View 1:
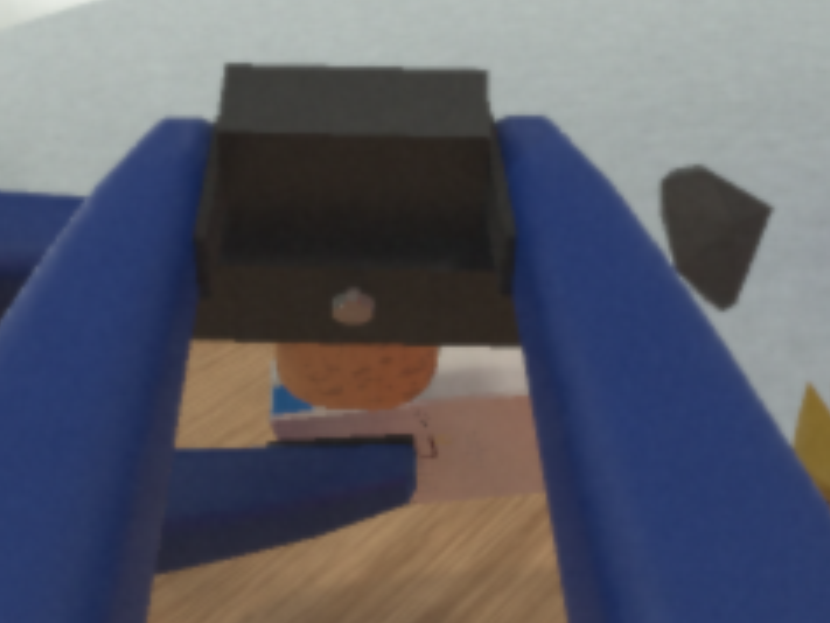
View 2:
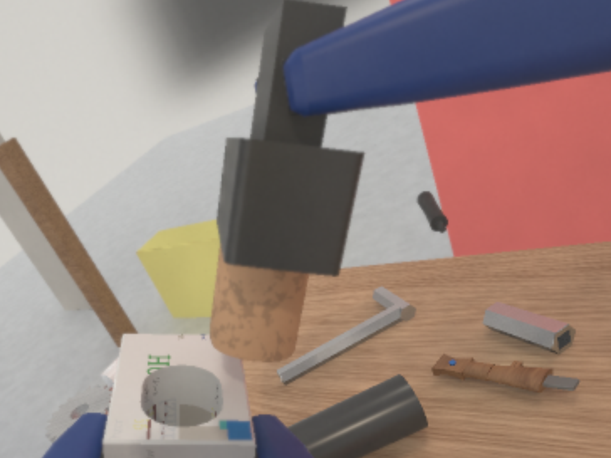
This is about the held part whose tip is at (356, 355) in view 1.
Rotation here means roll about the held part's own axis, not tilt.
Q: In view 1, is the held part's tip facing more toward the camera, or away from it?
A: Away
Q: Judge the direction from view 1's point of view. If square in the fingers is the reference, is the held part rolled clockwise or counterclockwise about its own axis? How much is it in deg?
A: Clockwise, 2°
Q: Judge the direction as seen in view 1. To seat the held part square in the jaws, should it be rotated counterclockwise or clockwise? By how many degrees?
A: Counterclockwise, 2°
